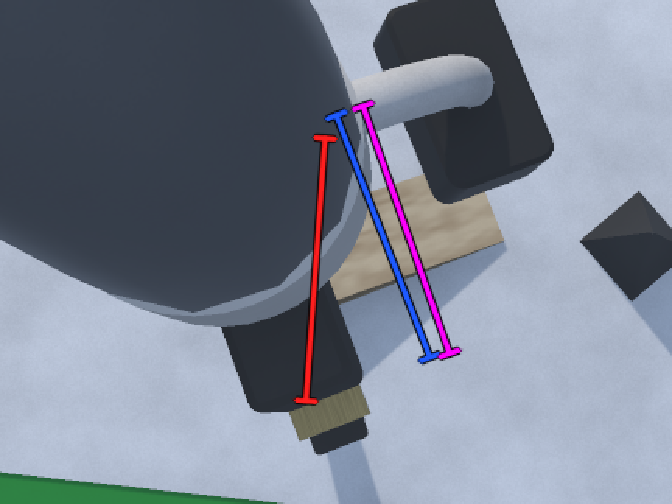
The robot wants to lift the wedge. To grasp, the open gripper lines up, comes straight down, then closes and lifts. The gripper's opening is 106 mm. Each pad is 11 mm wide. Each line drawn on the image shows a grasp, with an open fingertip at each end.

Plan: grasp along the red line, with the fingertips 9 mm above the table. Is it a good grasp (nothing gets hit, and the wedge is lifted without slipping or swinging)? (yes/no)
no
